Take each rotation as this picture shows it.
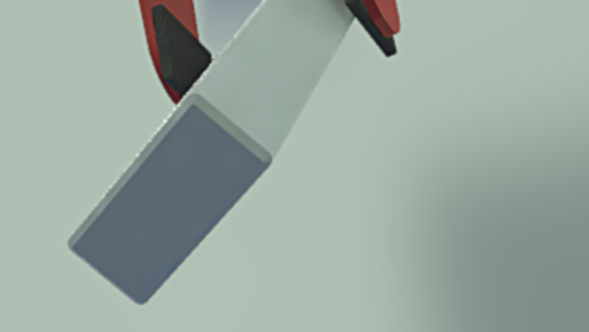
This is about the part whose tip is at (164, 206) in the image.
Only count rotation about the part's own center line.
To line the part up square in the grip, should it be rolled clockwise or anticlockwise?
clockwise
